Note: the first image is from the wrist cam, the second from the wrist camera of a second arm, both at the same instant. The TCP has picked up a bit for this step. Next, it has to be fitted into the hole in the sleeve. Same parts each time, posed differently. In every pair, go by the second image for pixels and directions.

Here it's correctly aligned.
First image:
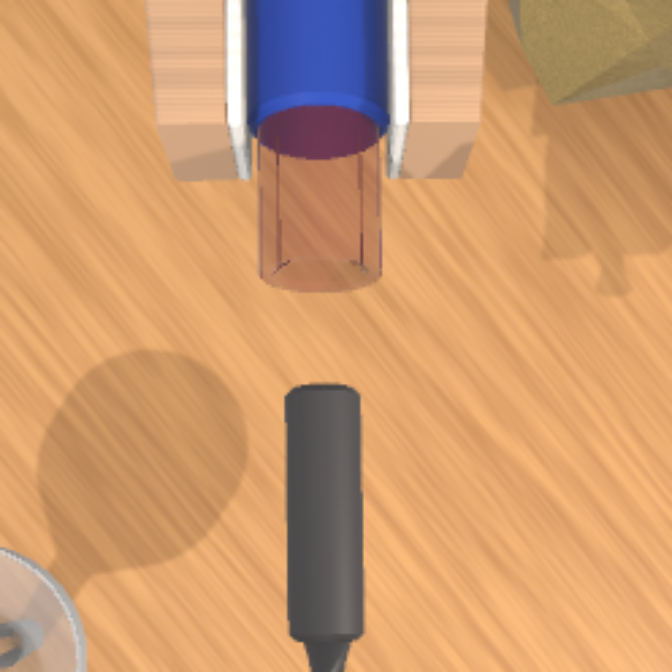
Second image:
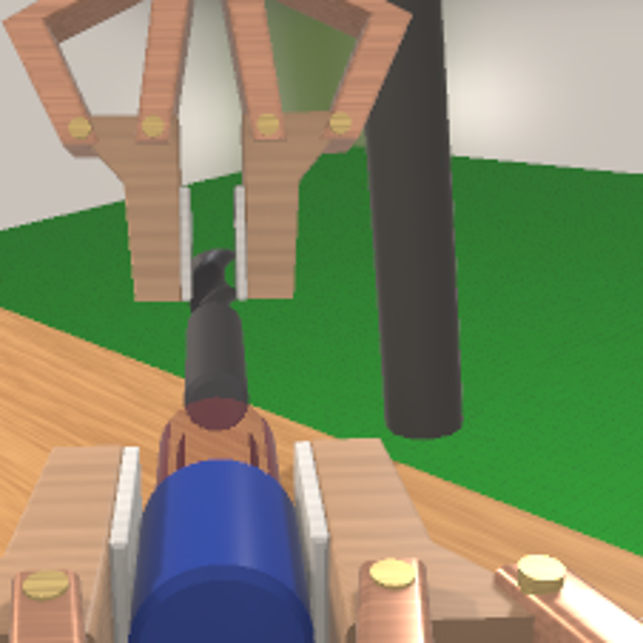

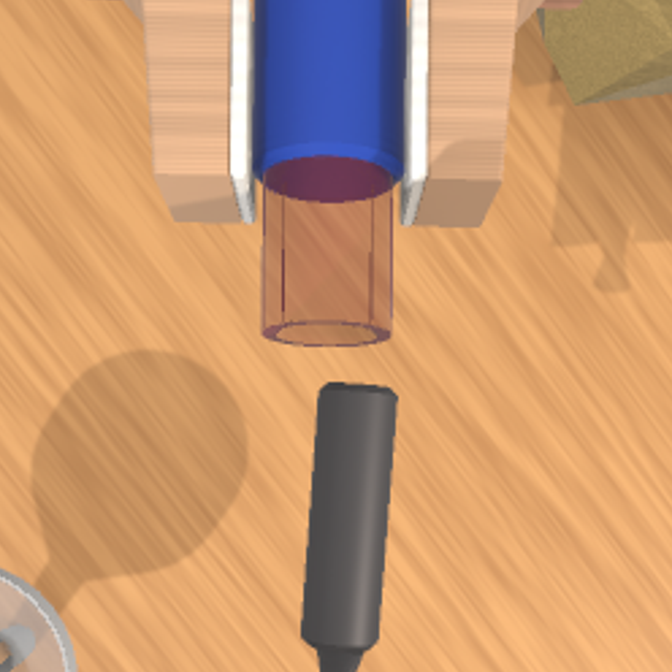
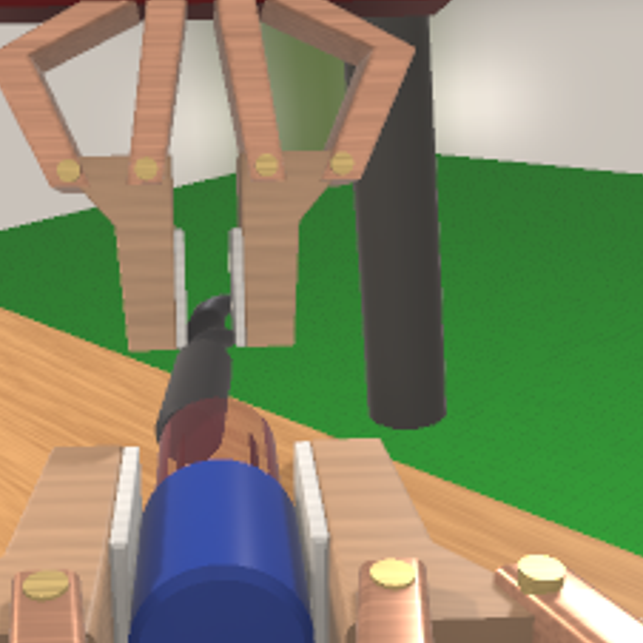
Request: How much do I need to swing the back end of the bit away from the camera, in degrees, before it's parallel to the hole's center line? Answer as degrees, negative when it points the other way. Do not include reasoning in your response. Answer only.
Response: -6
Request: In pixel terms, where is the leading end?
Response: (188, 433)
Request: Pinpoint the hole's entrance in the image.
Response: (217, 451)
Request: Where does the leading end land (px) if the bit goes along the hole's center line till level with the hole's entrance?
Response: (188, 454)
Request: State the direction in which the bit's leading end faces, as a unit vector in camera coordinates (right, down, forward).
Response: [-0.03, 0.18, -0.98]
